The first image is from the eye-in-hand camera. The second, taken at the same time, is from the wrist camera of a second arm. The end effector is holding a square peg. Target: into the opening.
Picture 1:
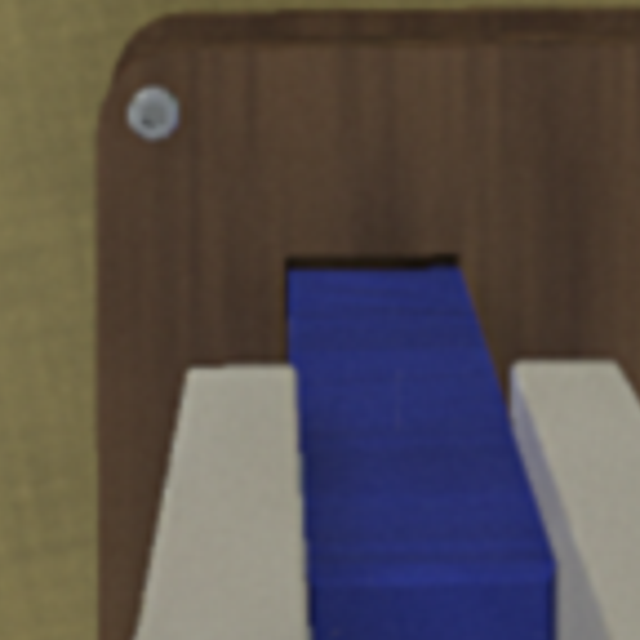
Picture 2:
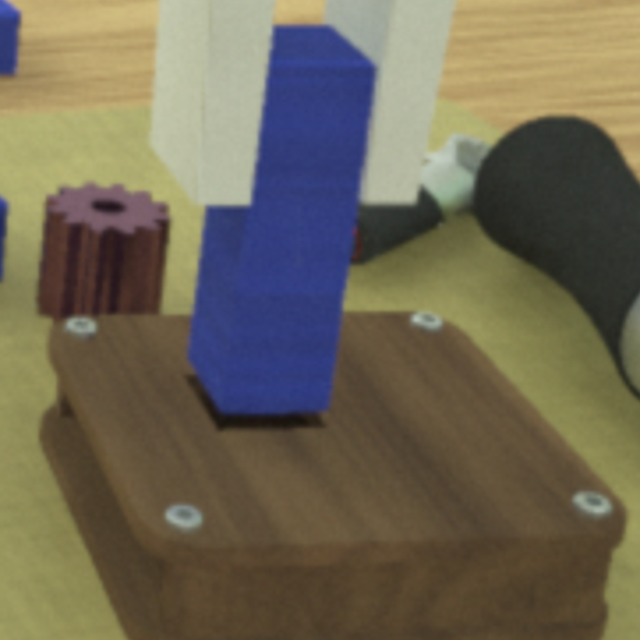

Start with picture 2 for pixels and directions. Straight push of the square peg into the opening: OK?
Yes. It's lined up and straight, so guide it straight in.
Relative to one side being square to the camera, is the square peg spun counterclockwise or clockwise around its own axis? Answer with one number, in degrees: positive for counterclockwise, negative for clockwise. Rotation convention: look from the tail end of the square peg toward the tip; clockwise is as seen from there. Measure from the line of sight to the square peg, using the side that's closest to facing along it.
23
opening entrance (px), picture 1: (373, 343)
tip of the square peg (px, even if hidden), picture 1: (374, 354)
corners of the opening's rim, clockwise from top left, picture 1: (285, 256), (459, 254), (460, 429), (286, 432)
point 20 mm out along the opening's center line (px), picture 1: (389, 440)
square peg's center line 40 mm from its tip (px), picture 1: (413, 587)
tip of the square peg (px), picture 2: (255, 388)
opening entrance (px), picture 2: (253, 400)
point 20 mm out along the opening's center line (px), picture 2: (270, 275)
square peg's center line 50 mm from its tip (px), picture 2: (297, 63)
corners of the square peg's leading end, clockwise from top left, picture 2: (193, 365), (285, 363), (320, 412), (224, 414)
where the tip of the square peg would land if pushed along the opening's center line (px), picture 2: (253, 401)
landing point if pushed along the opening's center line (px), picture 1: (372, 345)
